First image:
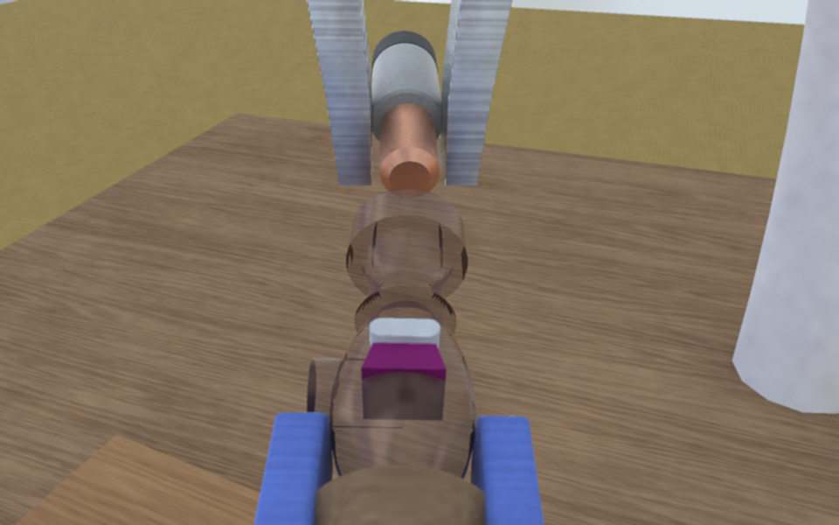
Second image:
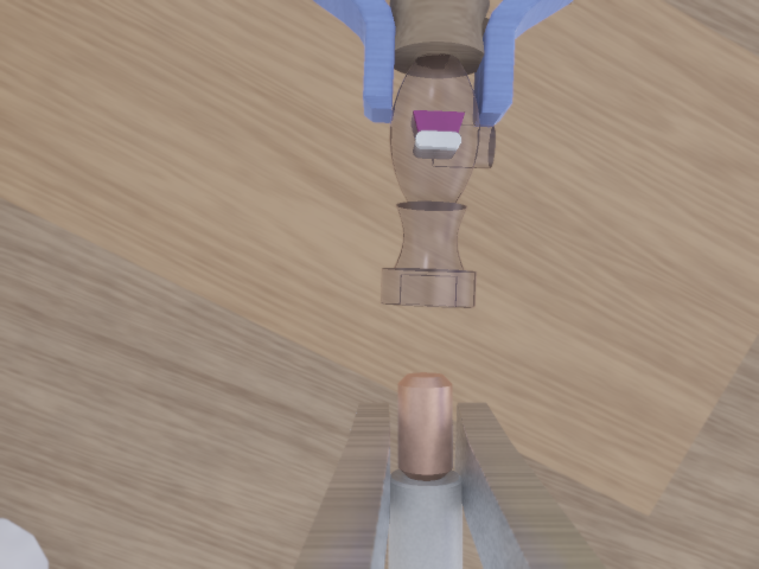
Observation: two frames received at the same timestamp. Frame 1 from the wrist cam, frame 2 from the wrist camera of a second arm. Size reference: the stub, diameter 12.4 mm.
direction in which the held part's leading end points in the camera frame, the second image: [-0.04, 1.00, -0.02]

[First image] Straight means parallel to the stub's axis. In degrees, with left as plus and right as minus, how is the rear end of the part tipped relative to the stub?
+2°
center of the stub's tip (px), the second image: (425, 374)
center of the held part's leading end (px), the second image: (427, 305)
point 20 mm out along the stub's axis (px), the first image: (412, 240)
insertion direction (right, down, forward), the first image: [-0.04, -0.65, 0.76]
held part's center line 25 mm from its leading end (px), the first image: (405, 332)
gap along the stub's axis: 16 mm
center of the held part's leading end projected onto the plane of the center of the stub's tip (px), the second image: (427, 373)
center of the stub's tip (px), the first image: (409, 178)
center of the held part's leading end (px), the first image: (407, 236)
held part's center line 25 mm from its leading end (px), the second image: (431, 197)
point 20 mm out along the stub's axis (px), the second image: (424, 286)
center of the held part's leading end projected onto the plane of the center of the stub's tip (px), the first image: (405, 188)

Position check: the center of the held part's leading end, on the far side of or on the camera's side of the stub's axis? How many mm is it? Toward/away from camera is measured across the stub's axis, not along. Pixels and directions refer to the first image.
2 mm to the far side

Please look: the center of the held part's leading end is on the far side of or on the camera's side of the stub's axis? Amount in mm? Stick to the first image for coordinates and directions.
2 mm to the far side

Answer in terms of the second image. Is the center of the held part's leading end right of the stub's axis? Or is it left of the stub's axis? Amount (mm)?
1 mm right
